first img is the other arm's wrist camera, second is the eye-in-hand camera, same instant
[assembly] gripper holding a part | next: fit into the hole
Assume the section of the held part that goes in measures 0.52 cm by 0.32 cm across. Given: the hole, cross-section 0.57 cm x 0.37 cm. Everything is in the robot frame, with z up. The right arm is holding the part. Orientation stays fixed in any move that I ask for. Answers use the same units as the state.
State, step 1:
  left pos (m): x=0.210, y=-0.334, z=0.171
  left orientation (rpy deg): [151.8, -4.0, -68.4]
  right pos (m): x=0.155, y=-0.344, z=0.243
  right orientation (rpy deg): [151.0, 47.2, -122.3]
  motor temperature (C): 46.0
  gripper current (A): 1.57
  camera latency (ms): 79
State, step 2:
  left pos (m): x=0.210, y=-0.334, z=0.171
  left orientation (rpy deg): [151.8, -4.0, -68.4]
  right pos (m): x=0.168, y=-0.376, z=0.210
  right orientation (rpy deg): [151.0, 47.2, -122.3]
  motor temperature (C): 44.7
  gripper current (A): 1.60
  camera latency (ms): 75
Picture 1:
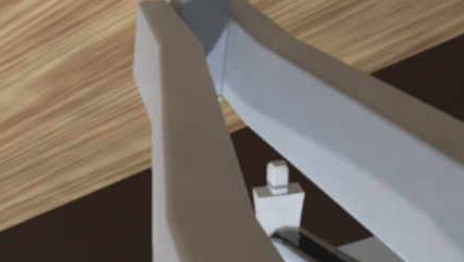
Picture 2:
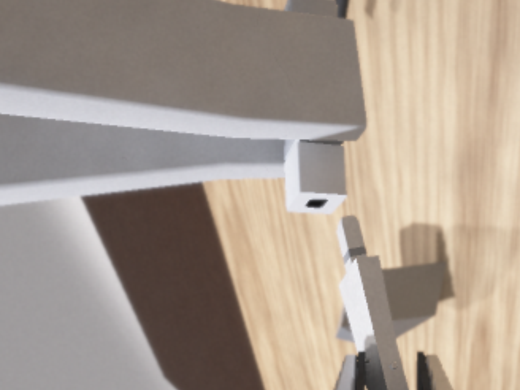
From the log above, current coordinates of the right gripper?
x=0.168, y=-0.376, z=0.210
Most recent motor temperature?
44.7 C
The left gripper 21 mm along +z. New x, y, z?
x=0.210, y=-0.334, z=0.192
